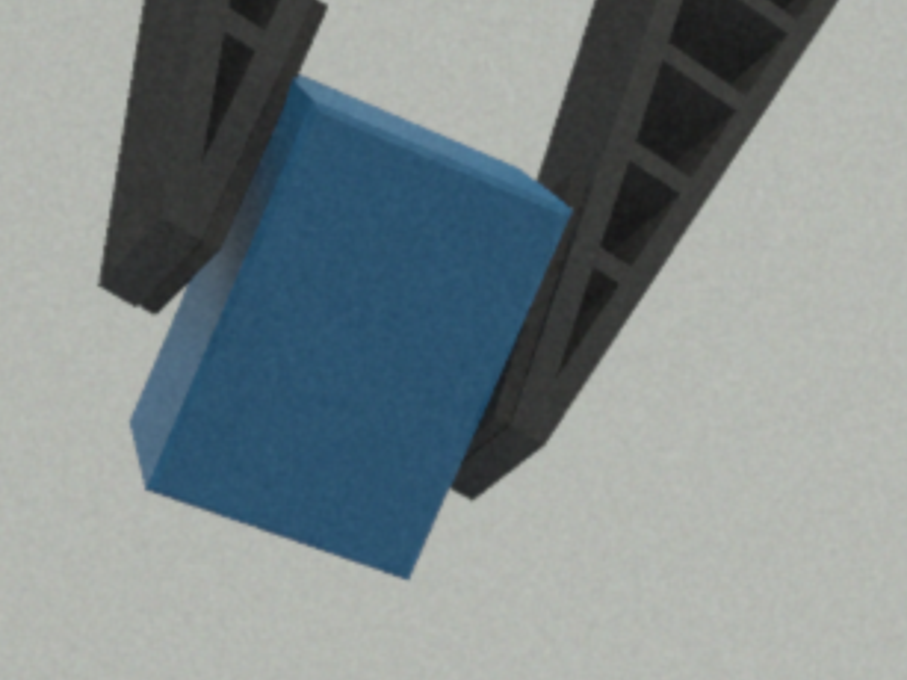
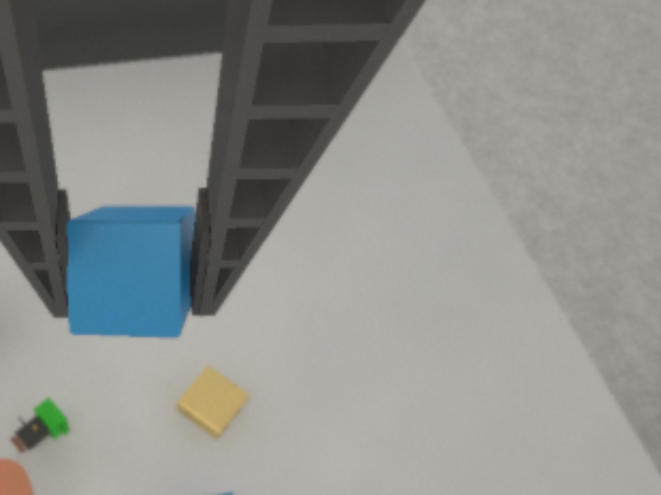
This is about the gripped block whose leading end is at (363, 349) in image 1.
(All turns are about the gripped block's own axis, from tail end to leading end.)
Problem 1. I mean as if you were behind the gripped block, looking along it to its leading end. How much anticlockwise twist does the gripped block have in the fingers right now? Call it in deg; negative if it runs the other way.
-10
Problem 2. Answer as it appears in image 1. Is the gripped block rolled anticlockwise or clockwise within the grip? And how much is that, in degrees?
anticlockwise, 10°
